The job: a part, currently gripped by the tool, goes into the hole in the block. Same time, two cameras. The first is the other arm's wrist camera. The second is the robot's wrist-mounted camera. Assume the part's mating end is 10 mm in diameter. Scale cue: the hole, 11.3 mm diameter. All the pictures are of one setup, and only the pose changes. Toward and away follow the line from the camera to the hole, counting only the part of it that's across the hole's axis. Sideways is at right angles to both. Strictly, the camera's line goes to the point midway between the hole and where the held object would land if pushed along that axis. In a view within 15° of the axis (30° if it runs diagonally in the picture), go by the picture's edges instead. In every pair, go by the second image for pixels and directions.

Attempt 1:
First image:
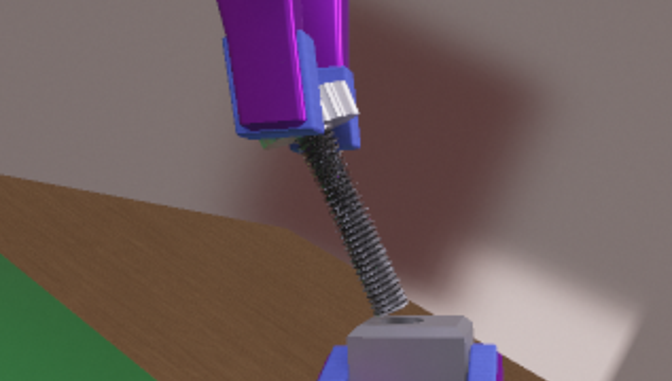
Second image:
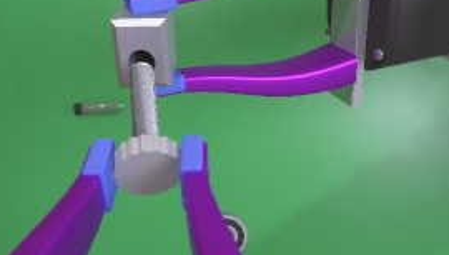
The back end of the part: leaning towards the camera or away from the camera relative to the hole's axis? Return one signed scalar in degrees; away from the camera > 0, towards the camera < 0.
15
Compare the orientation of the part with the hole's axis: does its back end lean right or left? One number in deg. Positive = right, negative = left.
16
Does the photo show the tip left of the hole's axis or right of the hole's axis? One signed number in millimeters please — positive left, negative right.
-1.1

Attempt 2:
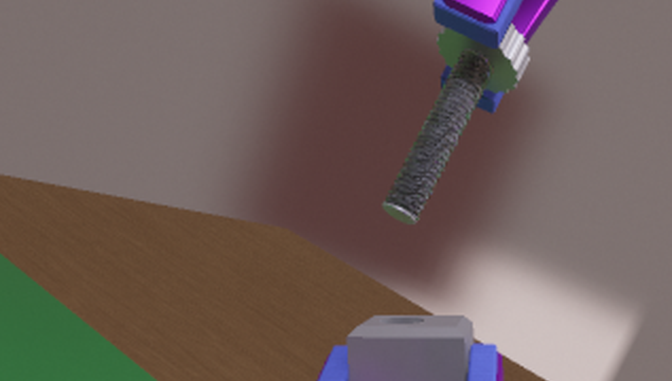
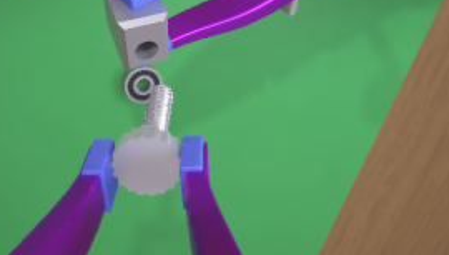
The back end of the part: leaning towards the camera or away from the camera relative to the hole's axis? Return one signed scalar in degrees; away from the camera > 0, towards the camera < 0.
-29
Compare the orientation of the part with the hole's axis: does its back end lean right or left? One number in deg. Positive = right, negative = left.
-14
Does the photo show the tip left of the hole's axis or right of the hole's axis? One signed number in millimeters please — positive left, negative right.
1.4

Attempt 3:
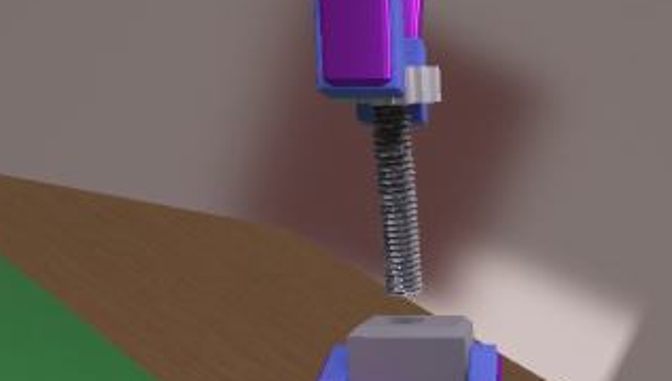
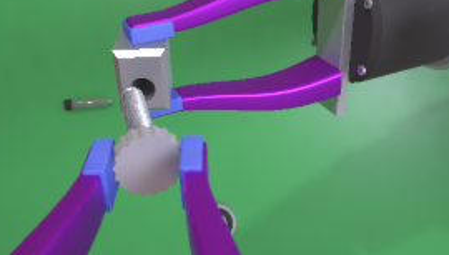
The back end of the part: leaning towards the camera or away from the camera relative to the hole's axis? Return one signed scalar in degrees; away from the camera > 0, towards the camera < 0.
-4
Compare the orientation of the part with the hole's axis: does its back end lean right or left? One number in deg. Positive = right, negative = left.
11
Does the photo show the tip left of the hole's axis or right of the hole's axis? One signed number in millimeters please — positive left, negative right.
3.7

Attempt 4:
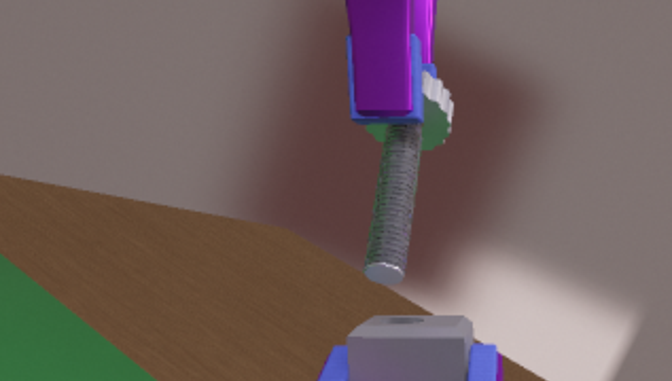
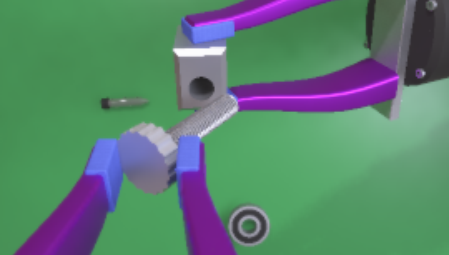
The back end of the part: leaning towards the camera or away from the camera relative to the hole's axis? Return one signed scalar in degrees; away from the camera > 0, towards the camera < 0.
-1
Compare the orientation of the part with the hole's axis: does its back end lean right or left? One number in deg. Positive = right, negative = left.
-34
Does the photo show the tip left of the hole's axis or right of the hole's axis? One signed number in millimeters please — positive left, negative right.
-11.5
